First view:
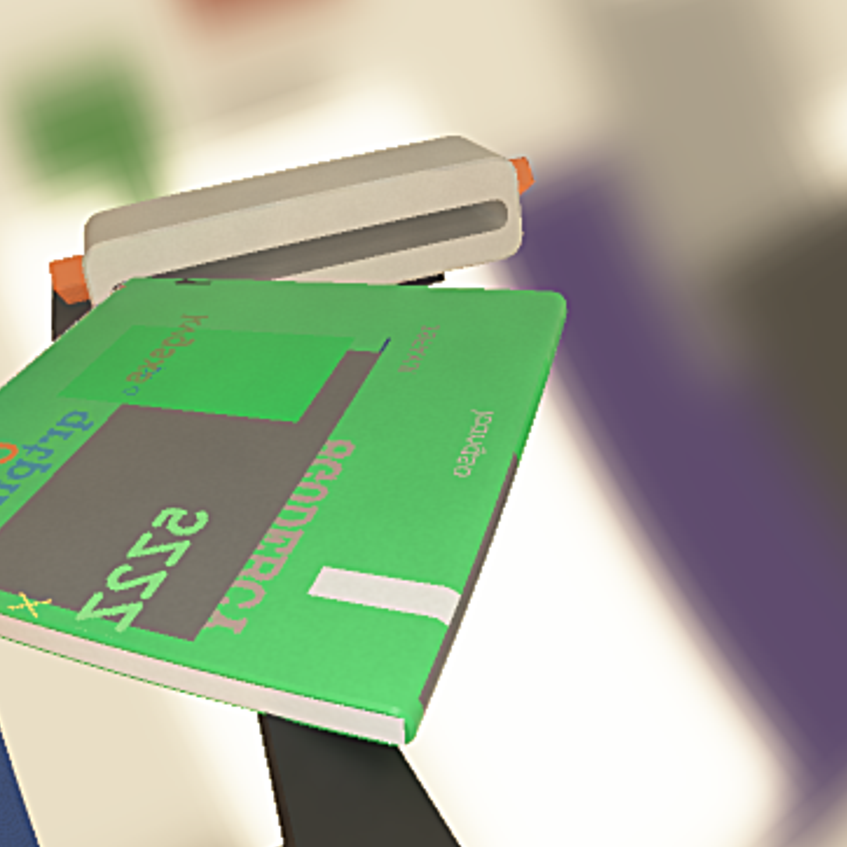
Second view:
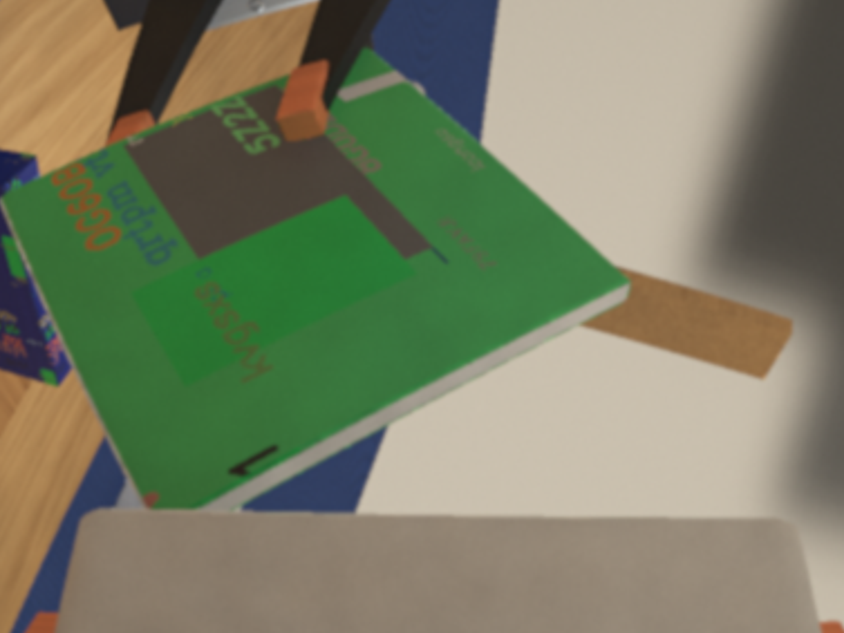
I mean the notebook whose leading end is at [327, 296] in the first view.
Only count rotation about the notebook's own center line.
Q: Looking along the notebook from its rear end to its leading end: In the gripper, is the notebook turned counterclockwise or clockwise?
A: counterclockwise
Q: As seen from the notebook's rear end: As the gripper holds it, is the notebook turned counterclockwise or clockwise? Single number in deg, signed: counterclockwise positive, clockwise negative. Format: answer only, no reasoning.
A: 18
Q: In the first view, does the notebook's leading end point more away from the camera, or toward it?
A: away
